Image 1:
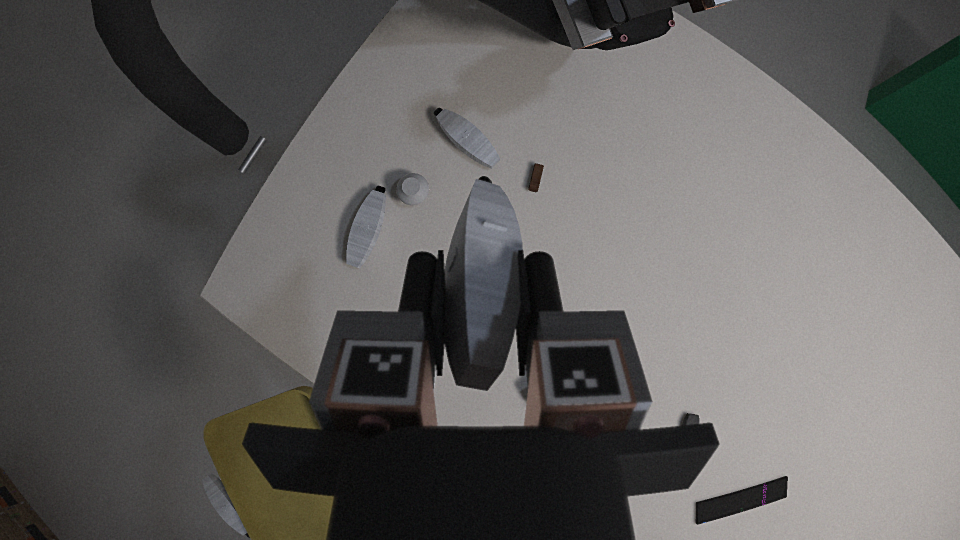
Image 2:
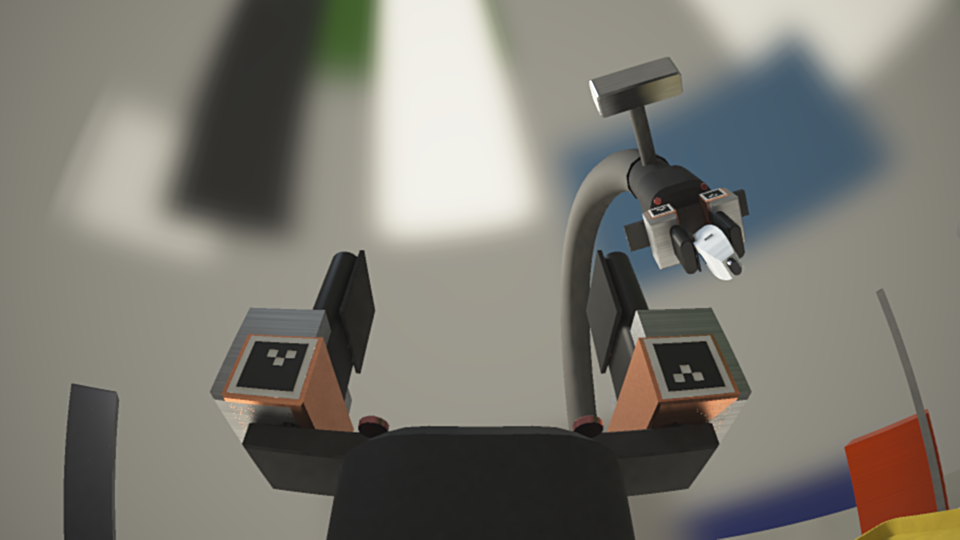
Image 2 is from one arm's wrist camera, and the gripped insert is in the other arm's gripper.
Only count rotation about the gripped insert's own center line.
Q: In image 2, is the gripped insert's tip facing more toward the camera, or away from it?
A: Toward

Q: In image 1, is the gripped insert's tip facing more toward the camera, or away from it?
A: Away

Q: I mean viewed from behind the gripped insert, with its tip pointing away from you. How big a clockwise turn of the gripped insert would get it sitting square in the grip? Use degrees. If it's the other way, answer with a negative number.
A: -19
